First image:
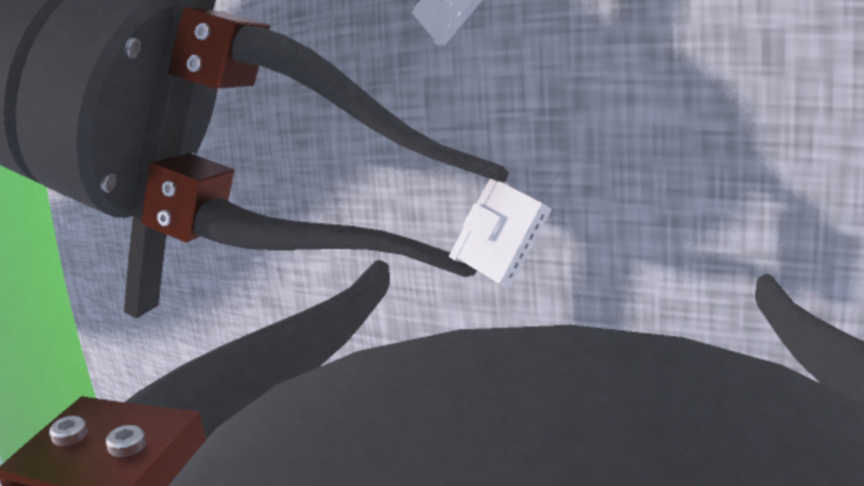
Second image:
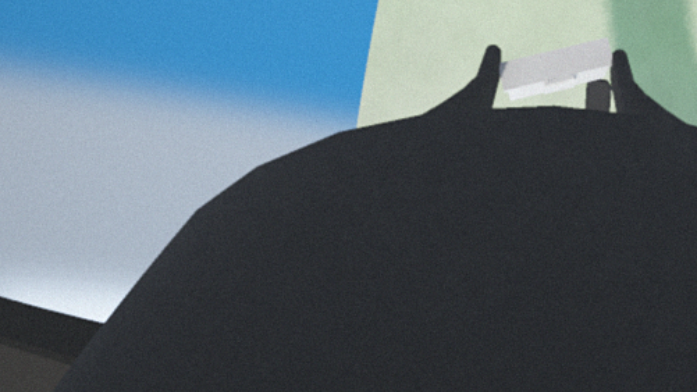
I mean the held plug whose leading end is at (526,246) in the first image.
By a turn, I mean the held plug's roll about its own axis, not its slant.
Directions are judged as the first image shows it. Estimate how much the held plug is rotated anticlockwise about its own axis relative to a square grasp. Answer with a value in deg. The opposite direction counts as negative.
-16
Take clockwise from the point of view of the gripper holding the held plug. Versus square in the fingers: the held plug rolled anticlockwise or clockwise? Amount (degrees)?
16° anticlockwise
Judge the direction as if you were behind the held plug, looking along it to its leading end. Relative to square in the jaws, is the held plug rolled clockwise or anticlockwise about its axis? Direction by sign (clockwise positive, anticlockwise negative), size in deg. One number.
-16
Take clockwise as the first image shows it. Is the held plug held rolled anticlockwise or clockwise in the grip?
clockwise
